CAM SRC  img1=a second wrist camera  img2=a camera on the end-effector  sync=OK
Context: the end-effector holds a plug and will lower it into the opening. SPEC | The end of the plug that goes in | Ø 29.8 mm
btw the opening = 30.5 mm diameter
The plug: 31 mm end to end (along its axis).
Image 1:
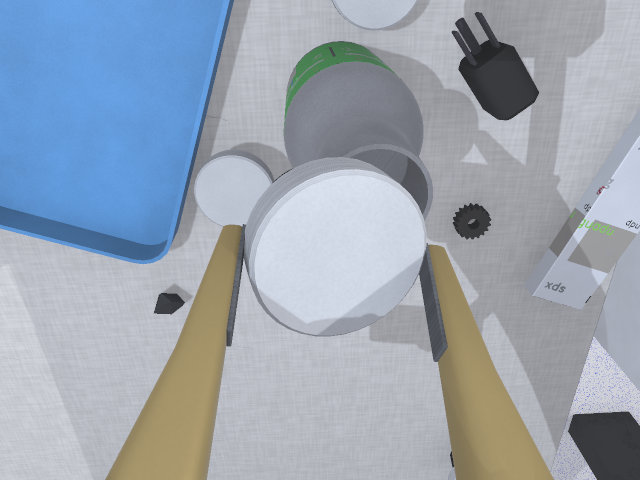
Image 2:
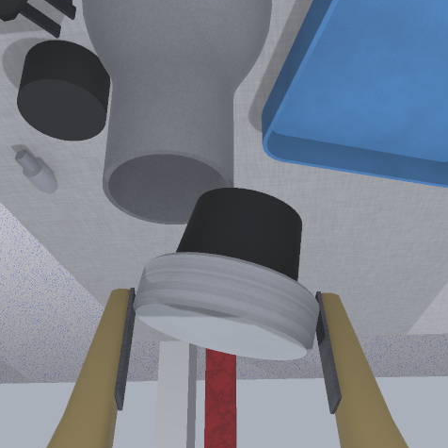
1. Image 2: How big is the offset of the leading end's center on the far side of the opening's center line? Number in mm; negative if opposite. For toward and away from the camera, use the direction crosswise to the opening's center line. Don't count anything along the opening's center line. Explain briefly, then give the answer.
Image 2: leading end at (248, 217), opening at (168, 191)
Image 1: leading end at (308, 211), opening at (376, 199)
Let g be the gap along the axis, d the offset away from image 2's camera, and s the offset to the right in image 2
s ≈ 20.2 mm
In image 2 it looks 4.7 mm out along the axis: 0.84 g + 0.55 d - 0.05 s = 4.7
In image 1 it looks -3.5 mm out along the axis: 0.43 g - 0.79 d - 0.43 s = -3.5
Solving: g = 8.2 mm, d = -2.1 mm
Answer: -2.1
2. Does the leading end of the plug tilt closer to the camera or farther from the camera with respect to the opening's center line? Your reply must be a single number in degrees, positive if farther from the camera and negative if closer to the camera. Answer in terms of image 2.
-5
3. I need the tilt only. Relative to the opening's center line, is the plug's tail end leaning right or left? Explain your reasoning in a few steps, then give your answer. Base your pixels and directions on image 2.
Leading end at (248, 217)
30 mm back along its center line: (220, 332)
If it were straight, that would be at (250, 333)
The difference has a component of 29.7 px left
At about 4.41 px/mm, that's 29.7 / 4.41 = 6.7 mm
Its tail end leans asin(6.7 / 30) = 13° that way, so its leading end points right
Answer: Left
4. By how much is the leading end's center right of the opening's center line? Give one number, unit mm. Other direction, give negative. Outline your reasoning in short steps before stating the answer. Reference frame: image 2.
Leading end at (248, 217), opening at (168, 191)
Gap along the axis ≈ 8.3 mm
Pushed straight in, it lands at (248, 188)
Its miss has a component of 79.2 px right
Scale that way ≈ 3.93 px/mm
Offset = 79.2 / 3.93 = 20.2 mm
Answer: 20.2
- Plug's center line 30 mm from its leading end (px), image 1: (342, 260)
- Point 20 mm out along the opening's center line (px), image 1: (388, 230)
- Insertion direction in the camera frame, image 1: [-0.05, -0.48, 0.88]
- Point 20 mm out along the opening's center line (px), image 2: (165, 262)
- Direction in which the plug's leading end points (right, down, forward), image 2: [0.24, -0.93, 0.29]
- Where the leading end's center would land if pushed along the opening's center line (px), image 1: (307, 199)
